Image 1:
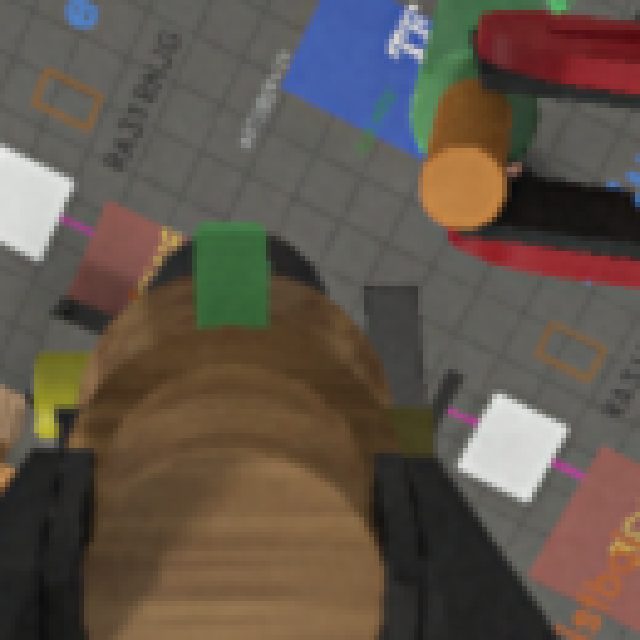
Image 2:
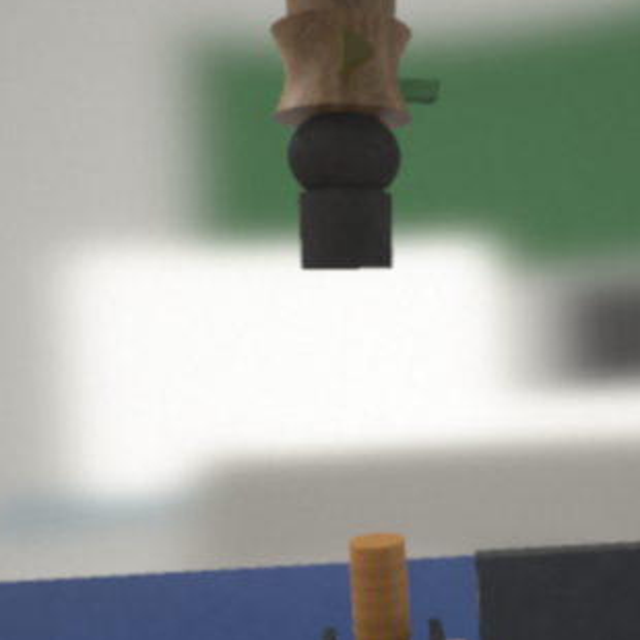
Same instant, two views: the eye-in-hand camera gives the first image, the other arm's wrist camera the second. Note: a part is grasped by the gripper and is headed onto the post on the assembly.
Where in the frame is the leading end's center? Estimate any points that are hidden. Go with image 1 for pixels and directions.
(236, 320)
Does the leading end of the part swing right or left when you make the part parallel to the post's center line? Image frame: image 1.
Right
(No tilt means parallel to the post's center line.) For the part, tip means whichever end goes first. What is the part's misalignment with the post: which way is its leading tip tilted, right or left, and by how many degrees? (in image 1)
Left, 7 degrees
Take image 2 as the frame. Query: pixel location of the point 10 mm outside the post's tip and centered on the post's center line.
(372, 478)
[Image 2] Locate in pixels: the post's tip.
(376, 540)
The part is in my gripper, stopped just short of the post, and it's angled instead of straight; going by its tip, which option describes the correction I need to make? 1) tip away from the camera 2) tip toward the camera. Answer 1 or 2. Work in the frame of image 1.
2
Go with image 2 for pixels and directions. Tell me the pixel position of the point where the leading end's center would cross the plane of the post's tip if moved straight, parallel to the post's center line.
(363, 515)
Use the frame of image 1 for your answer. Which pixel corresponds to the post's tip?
(462, 188)
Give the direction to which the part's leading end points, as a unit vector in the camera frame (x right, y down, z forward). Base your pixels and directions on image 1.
[-0.04, -0.41, 0.91]
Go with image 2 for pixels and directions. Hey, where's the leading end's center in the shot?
(347, 269)
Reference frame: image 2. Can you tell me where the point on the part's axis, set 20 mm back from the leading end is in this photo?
(344, 158)
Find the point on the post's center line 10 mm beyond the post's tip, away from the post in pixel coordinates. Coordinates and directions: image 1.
(458, 214)
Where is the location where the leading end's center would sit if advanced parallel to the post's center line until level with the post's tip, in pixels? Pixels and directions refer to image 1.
(293, 180)
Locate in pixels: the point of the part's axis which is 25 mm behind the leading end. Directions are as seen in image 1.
(235, 414)
